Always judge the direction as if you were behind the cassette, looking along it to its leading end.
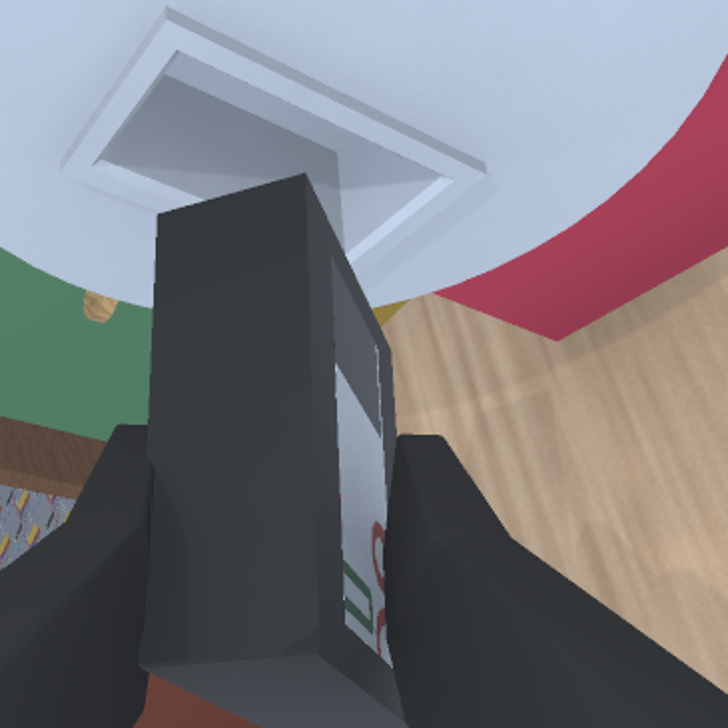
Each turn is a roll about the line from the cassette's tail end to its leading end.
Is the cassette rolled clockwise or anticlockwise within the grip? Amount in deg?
Anticlockwise, 23.1 degrees
